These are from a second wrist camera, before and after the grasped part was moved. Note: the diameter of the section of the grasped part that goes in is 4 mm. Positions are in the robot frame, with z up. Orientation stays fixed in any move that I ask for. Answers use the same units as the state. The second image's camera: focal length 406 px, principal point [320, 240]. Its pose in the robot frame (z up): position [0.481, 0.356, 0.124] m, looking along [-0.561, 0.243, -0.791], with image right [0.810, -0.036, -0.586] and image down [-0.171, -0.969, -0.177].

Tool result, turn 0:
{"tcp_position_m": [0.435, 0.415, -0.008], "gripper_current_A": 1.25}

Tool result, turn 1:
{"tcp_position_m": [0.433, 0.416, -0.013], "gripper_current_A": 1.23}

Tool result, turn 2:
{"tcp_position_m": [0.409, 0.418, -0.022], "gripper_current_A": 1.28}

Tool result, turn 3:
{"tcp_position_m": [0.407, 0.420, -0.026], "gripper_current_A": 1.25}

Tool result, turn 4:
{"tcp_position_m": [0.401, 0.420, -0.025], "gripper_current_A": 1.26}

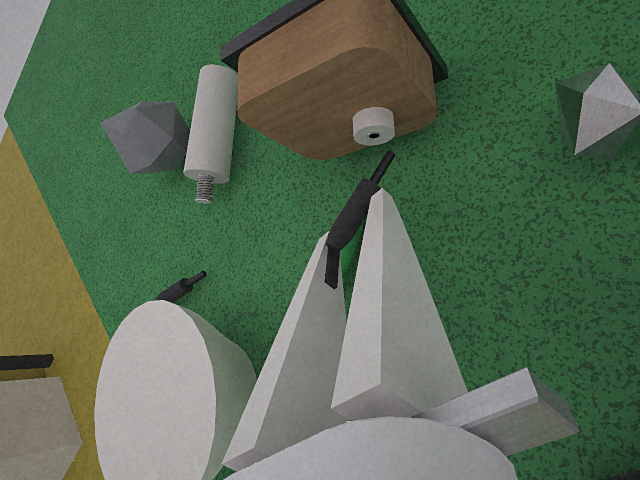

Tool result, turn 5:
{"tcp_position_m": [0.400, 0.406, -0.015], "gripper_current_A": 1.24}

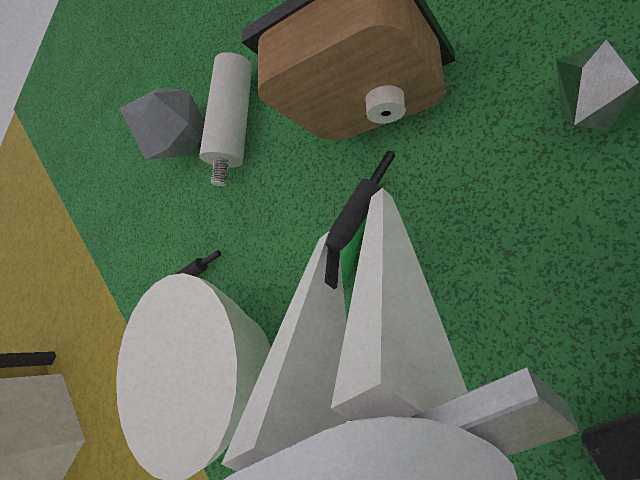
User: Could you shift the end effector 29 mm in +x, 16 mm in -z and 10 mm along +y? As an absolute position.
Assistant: [0.429, 0.416, -0.031]

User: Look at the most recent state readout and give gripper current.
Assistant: 1.24 A
